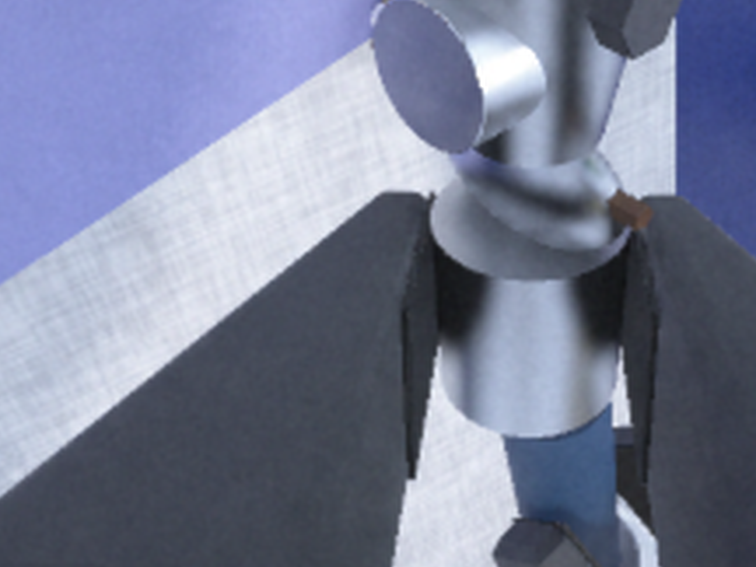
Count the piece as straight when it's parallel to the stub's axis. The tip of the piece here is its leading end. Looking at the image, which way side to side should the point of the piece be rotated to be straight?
Right

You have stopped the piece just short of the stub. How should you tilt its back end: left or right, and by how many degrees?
Left, 7°

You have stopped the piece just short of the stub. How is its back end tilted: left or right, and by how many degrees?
Right, 7°

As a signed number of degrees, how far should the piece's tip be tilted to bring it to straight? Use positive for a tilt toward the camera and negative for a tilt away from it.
-10°

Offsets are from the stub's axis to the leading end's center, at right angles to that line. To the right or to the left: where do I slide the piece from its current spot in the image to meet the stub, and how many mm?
To the right, 2 mm

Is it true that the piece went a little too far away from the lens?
No

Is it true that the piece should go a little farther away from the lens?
Yes
